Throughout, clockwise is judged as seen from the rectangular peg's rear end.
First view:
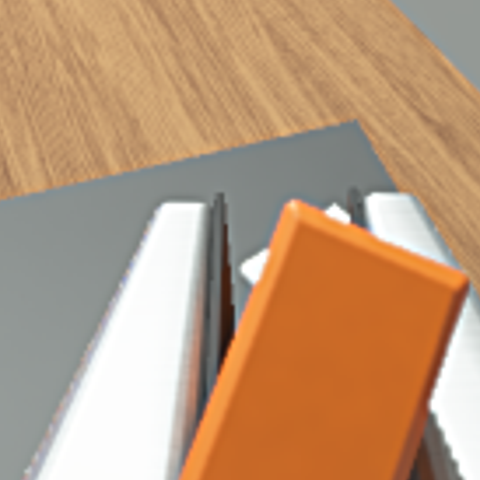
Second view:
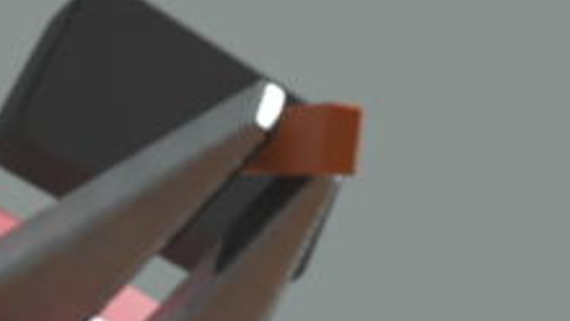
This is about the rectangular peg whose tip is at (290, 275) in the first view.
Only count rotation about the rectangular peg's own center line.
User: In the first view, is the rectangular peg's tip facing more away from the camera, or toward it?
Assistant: away

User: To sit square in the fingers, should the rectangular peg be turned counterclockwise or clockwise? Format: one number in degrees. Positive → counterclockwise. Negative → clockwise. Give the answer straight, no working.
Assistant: 25.0

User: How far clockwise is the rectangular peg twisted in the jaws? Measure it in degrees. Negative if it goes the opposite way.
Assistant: 25.0
